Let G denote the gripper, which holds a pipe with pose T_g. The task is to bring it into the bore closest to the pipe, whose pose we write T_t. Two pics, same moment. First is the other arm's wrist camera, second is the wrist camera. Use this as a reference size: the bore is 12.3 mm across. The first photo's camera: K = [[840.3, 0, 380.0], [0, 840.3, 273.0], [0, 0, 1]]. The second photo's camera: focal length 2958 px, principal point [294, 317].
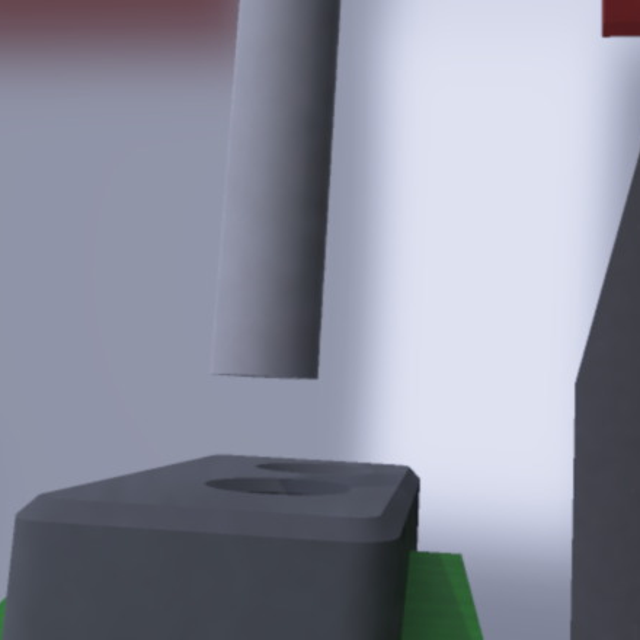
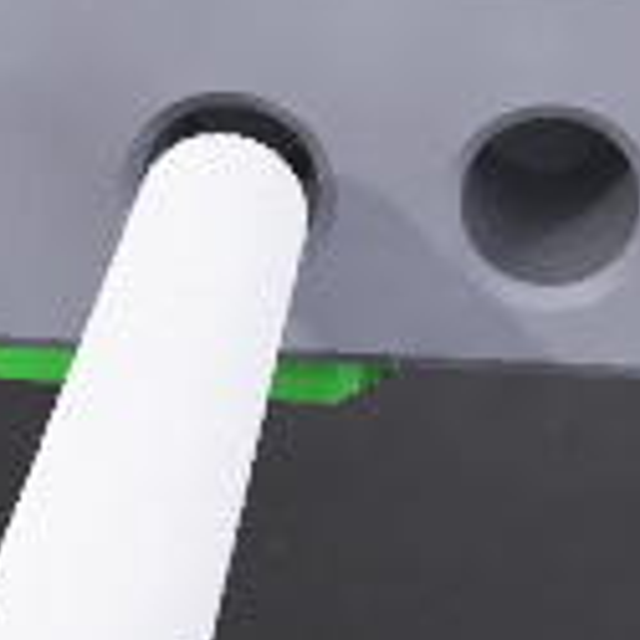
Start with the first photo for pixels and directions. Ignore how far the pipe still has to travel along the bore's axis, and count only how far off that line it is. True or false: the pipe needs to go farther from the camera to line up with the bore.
False
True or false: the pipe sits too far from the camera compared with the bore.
True
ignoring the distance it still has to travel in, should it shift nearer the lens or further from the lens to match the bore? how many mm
nearer the lens, 1 mm
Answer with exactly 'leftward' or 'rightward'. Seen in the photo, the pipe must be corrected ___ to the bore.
rightward
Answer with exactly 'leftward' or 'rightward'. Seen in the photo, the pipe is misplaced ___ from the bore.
leftward
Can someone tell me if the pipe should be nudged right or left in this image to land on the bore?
It should be nudged right.
